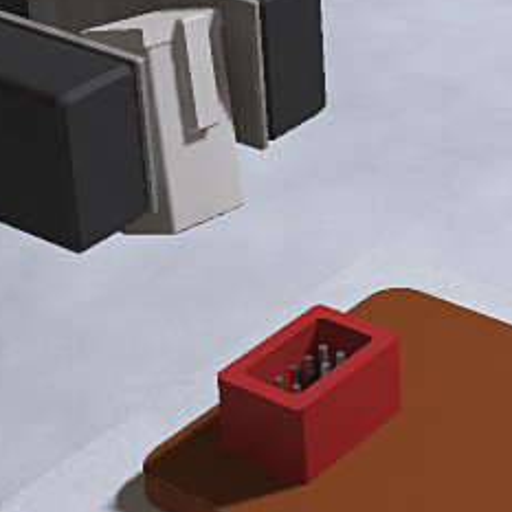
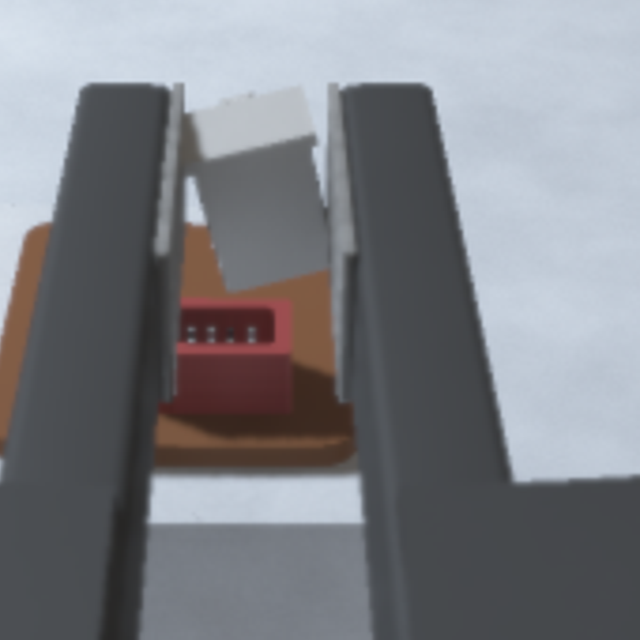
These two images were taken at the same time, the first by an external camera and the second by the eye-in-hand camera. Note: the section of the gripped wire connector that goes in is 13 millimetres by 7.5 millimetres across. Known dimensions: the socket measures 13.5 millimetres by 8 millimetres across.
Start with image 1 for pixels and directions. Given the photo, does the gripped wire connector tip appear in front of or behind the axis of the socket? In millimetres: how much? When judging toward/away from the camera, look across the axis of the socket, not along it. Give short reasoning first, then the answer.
Image 1: tip at [183, 219], socket at [309, 354]
Image 2: tip at [277, 258], socket at [221, 325]
Let g be the gap along the axis, d the offset away from image 1's camera, and s the offset to the right in image 1
s ≈ -12.2 mm
In image 1 it looks 15.3 mm out along the axis: 0.84 g + 0.55 d + 0.02 s = 15.3
In image 2 it looks 7.6 mm out along the axis: 0.81 g - 0.39 d + 0.43 s = 7.6
Solving: g = 17.0 mm, d = 2.3 mm
=> behind, 2.3 mm

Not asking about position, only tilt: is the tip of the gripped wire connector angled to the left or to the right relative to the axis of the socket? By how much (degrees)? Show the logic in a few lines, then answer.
Tip at [183, 219]
20 mm back along its center line: [156, 35]
If it were straight, that would be at [167, 49]
The difference has a component of 11.1 px to the left
At about 9.78 px/mm, that's 11.1 / 9.78 = 1.1 mm
Its top leans asin(1.1 / 20) = 3° that way, so its tip points to the right
=> right, 3 degrees

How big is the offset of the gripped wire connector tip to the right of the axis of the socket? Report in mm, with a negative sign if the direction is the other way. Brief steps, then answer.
Tip at [183, 219], socket at [309, 354]
Gap along the axis ≈ 16.9 mm
Pushed straight in, it lands at [196, 354]
Its miss has a component of 112.4 px to the left
Scale that way ≈ 9.19 px/mm
Offset = 112.4 / 9.19 = 12.2 mm
=> -12.2

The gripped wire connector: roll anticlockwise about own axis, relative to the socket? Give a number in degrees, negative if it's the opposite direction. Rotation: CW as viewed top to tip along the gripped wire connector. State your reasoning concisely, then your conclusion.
Across its tip, its midline runs from [155, 219] to [212, 220]
Matched to the socket, that would run from [158, 218] to [208, 221]
So it's rolled about 8° anticlockwise
=> 8

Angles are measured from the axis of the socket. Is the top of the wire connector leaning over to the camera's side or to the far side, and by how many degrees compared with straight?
To the far side, 17 degrees.

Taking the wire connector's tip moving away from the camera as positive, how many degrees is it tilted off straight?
-17°

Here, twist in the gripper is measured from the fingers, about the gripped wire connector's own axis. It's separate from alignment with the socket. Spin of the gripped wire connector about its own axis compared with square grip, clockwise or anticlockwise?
anticlockwise
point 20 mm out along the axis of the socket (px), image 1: [298, 195]
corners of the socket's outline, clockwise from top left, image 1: [240, 372], [320, 316], [375, 337], [296, 396]
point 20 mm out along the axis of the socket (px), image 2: [219, 190]
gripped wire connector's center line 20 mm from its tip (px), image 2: [245, 136]
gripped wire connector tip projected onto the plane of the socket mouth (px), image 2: [276, 374]

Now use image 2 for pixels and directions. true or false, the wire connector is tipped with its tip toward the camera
false

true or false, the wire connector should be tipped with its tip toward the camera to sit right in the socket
true
